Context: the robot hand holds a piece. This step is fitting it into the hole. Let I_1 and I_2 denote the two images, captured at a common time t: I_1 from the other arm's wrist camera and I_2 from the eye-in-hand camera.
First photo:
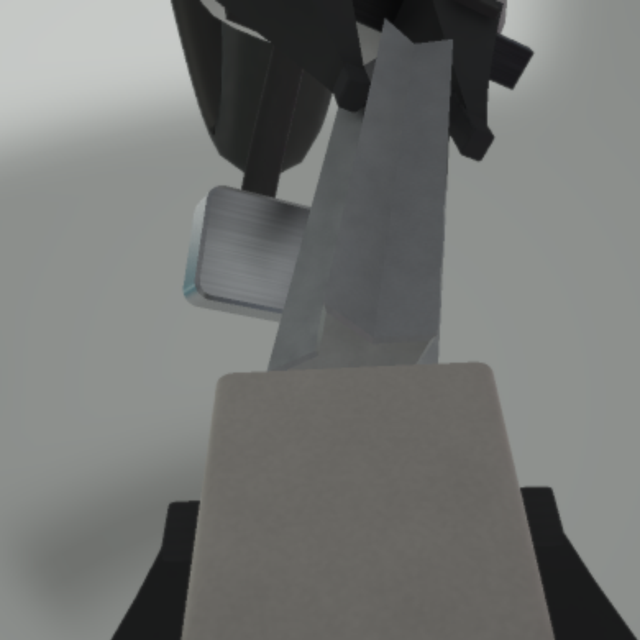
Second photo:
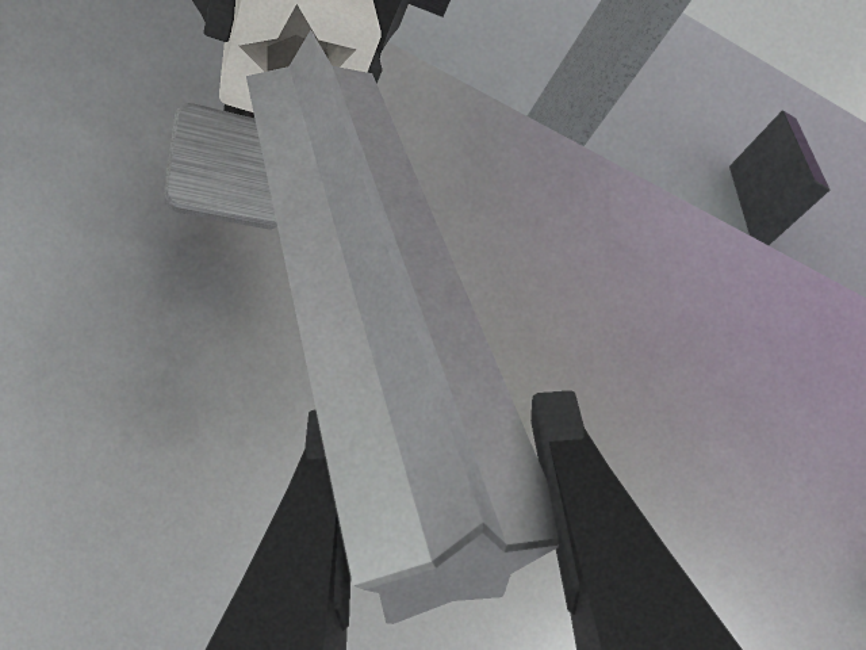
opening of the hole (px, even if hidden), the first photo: (357, 459)
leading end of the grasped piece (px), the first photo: (358, 378)
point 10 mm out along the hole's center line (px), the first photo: (355, 407)
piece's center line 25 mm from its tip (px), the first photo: (373, 283)
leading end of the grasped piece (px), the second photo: (310, 91)
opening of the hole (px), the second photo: (298, 65)
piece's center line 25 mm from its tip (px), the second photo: (330, 156)
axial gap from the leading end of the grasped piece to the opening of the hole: 21.2 mm
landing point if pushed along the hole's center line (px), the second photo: (306, 50)
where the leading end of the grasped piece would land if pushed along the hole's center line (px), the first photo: (364, 481)

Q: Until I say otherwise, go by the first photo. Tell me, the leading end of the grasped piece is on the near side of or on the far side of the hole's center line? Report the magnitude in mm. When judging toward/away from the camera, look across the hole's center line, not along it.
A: 4.5 mm to the far side

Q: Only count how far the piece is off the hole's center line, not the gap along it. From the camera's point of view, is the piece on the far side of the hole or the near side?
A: The far side

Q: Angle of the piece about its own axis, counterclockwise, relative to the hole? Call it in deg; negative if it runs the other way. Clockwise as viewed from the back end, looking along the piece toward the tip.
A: -1

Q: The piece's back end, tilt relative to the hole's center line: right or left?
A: right

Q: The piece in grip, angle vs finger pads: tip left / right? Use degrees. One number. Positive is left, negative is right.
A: 13
